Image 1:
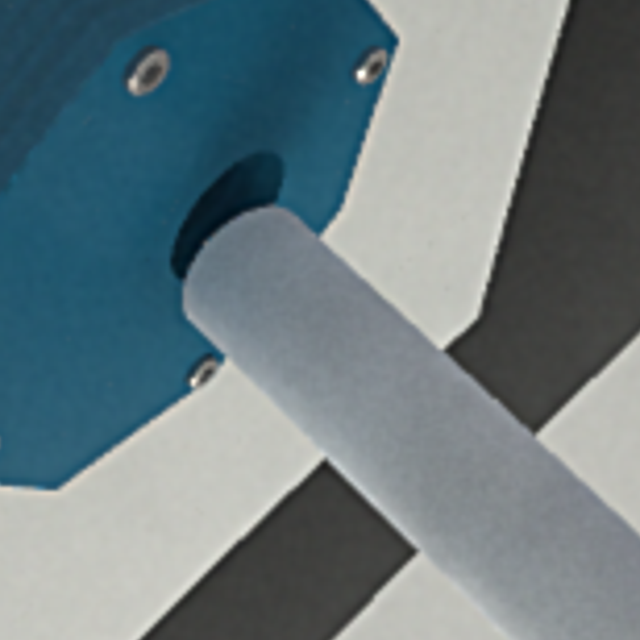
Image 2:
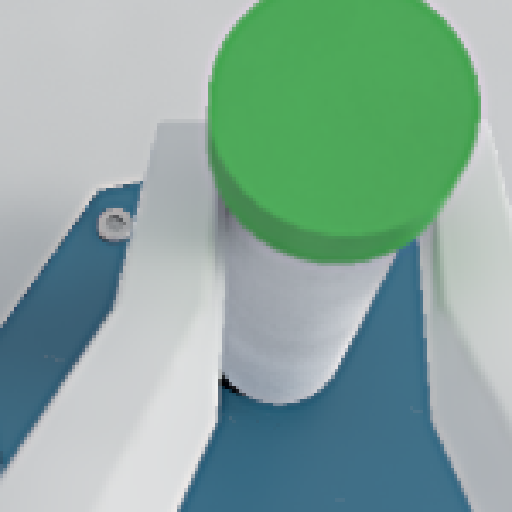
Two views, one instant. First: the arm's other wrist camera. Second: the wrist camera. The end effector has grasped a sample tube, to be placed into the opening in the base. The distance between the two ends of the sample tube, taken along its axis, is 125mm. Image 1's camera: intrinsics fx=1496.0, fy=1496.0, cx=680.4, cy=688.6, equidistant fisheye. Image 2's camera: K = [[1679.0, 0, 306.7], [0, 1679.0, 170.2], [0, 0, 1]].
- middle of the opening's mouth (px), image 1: (228, 217)
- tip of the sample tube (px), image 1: (238, 263)
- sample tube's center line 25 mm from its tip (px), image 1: (343, 364)
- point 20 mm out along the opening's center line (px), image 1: (323, 293)
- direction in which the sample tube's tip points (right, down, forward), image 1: [-0.71, -0.68, 0.20]
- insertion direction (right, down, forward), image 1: [-0.77, -0.64, 0.01]
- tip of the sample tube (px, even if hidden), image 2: (278, 339)
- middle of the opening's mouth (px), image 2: (259, 331)
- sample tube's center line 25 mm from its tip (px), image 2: (286, 310)
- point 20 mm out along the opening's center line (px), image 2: (270, 284)
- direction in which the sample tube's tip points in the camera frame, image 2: [-0.07, 0.27, 0.96]
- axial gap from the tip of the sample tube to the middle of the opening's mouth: 7.2 mm
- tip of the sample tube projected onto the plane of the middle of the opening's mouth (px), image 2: (274, 355)
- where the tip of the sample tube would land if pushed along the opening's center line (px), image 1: (204, 236)
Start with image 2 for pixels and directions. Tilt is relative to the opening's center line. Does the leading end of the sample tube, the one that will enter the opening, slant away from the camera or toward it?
away
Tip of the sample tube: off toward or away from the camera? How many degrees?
Away, 11.6°
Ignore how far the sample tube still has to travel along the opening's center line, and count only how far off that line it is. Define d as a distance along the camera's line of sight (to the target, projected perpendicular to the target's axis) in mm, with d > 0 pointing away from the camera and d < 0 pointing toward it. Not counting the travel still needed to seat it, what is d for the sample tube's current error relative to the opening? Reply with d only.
-3.6
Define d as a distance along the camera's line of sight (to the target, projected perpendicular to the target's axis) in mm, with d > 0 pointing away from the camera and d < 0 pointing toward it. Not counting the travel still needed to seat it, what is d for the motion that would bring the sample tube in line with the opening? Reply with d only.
3.6
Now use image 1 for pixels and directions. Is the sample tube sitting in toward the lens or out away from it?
in
